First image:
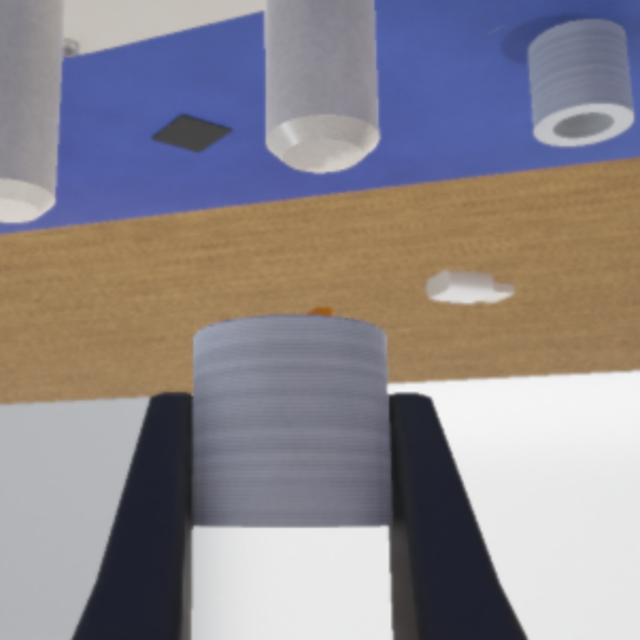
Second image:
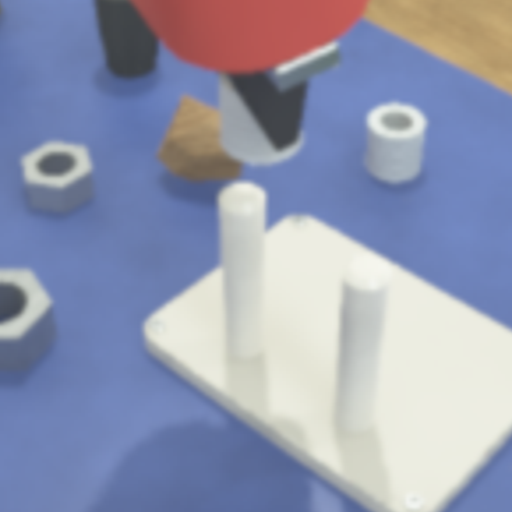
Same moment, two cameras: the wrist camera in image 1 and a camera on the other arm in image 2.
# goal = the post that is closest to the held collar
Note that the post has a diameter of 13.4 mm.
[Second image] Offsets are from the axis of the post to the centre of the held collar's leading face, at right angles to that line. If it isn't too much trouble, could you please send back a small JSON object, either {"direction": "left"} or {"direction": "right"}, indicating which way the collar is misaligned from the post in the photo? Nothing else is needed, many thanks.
{"direction": "right"}
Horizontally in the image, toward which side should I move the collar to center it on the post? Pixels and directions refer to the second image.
The left.
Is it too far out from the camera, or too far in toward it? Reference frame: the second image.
Too far in toward the camera, 1.8 mm.
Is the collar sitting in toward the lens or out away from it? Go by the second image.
in
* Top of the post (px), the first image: (322, 156)
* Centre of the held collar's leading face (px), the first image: (289, 336)
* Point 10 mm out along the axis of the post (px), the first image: (324, 236)
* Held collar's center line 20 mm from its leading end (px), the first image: (291, 509)
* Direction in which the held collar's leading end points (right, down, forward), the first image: [0.00, -0.98, 0.22]
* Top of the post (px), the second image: (242, 193)
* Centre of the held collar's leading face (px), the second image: (261, 139)
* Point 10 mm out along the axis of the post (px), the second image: (241, 166)
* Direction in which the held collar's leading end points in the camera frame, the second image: [0.03, 0.83, 0.56]
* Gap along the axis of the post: 20.9 mm
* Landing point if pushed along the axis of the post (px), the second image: (261, 197)
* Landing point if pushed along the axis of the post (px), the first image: (287, 171)
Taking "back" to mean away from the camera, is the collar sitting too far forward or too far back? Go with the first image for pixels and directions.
too far back
